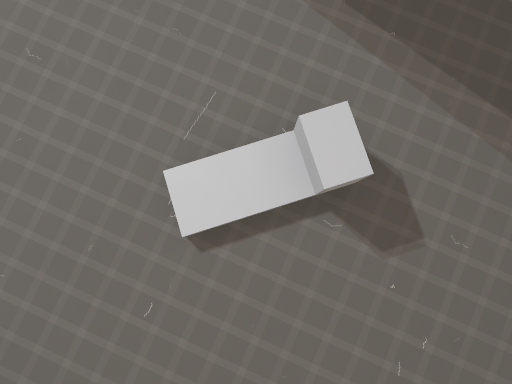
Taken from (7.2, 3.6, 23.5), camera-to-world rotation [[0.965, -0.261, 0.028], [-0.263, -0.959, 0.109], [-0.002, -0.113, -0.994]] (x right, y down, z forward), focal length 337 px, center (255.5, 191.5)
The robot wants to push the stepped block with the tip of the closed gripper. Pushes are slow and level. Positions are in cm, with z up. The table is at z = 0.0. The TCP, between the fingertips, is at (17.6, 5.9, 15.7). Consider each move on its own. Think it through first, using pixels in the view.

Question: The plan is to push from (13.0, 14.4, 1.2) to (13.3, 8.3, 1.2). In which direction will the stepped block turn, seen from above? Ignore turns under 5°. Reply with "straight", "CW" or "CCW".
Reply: Center of mass: (287, 166)
Path: (295, 58) to (324, 139)
Looking along the push, its line passes 3.0 cm left of the center of mass.
Pushing on the left turns it clockwise.
Answer: CW

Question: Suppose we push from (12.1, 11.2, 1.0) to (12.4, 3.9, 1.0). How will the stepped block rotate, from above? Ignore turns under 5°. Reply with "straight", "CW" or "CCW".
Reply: Center of mass: (287, 166)
Path: (294, 104) to (329, 205)
Looking along the push, its line passes 1.9 cm left of the center of mass.
Pushing on the left turns it clockwise.
Answer: CW

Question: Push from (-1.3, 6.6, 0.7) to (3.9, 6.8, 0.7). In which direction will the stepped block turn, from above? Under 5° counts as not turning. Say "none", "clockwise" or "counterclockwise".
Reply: Center of mass: (287, 166)
Path: (122, 220) to (196, 196)
The line of the push goes through the center of mass.
That leaves almost no lever to turn it.
Answer: none

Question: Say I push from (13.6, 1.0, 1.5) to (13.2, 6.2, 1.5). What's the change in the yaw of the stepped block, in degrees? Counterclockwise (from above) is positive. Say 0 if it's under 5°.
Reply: Center of mass: (287, 166)
Path: (362, 242) to (332, 167)
Looking along the push, its line passes 2.8 cm right of the center of mass.
Pushing on the right turns it counterclockwise.
Answer: 16

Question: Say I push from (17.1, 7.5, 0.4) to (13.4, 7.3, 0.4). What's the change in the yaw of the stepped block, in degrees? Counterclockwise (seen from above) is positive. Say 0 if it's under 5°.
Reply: Center of mass: (287, 166)
Path: (378, 138) to (327, 154)
Looking along the push, its line passes 0.1 cm right of the center of mass.
That leaves almost no lever to turn it.
Answer: 0

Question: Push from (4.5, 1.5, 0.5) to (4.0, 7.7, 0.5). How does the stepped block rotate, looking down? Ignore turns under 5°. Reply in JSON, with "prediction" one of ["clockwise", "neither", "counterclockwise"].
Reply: Center of mass: (287, 166)
Path: (225, 271) to (195, 184)
Looking along the push, its line passes 6.3 cm left of the center of mass.
Pushing on the left turns it clockwise.
Answer: {"prediction": "clockwise"}

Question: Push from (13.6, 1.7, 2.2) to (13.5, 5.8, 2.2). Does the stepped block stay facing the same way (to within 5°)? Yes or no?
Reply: Center of mass: (287, 166)
Path: (363, 232) to (341, 170)
Looking along the push, its line passes 3.1 cm right of the center of mass.
Pushing on the right turns it counterclockwise.
Answer: No
